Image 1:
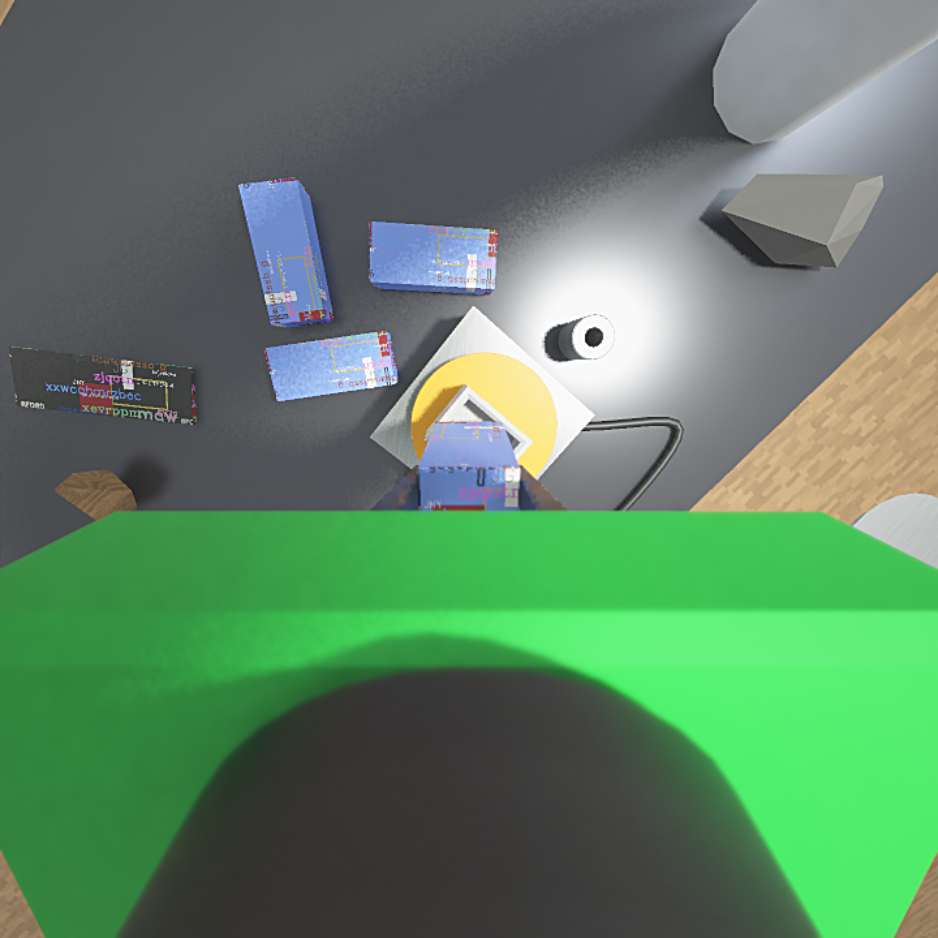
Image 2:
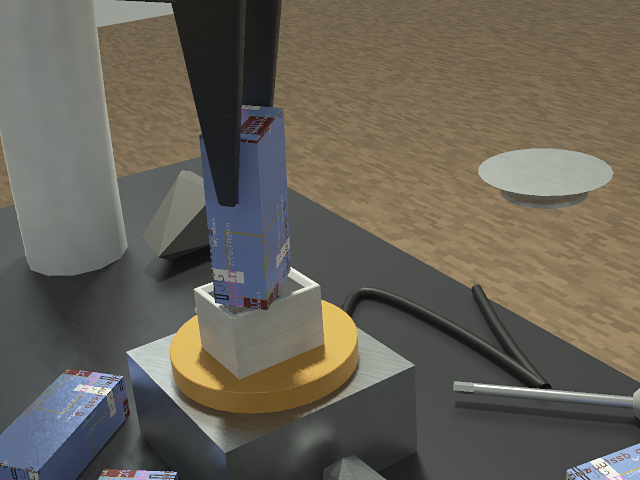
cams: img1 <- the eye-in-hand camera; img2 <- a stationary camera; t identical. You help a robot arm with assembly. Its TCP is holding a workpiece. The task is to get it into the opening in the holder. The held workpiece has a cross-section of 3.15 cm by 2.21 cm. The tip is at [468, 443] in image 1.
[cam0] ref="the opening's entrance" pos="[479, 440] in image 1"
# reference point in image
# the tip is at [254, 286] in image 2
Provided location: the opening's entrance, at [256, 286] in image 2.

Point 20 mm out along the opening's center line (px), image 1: [483, 448]
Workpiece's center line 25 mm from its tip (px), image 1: [468, 458]
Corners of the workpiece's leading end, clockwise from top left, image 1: [436, 422], [501, 422], [500, 464], [437, 464]
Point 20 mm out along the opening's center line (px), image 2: [251, 243]
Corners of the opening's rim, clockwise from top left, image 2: [206, 288], [275, 264], [306, 284], [235, 310]
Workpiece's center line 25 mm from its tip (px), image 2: [250, 233]
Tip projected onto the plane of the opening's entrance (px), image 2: [254, 292]
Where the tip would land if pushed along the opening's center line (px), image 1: [468, 442]
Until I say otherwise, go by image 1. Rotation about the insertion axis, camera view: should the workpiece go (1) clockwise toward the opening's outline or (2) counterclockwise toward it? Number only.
1
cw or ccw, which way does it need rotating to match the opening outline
cw
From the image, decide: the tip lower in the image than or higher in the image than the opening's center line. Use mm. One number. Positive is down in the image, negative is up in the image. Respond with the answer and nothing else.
1.0
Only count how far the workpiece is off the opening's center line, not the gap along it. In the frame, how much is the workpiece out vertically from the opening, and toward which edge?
1.0 mm, toward the bottom edge
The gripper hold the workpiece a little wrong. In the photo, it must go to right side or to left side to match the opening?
Right side
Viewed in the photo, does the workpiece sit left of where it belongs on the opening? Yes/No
Yes
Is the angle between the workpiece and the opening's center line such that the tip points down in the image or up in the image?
Up
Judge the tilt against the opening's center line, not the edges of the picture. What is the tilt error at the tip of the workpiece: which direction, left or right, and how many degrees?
Right, 3°
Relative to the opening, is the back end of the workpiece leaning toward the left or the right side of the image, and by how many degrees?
Toward the left side, 3 degrees
